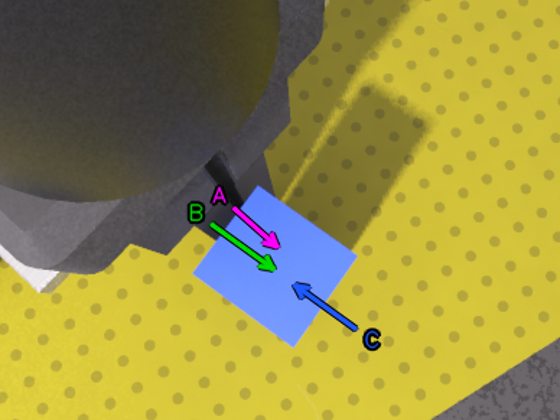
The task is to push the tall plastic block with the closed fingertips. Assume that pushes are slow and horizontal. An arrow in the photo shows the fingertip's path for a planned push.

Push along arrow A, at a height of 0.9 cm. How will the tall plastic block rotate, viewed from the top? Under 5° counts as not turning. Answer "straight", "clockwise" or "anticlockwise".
clockwise
